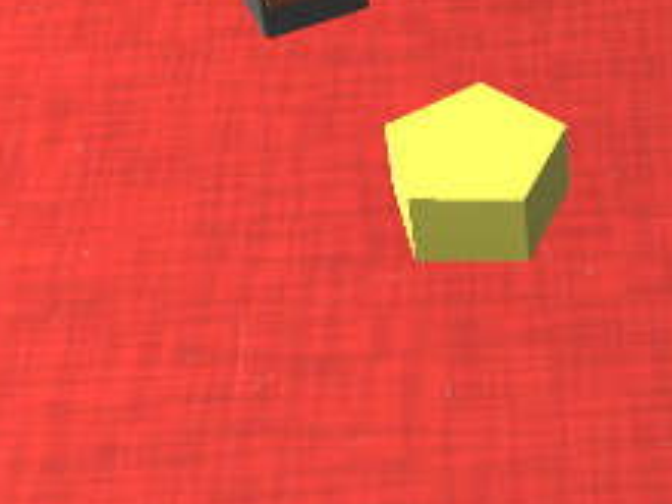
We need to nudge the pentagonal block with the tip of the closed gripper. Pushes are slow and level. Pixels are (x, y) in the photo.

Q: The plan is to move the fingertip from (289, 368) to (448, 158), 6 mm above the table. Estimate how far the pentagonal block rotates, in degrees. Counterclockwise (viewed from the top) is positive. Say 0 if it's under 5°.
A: -38

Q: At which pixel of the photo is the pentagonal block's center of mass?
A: (475, 176)

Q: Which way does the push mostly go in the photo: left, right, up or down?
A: up
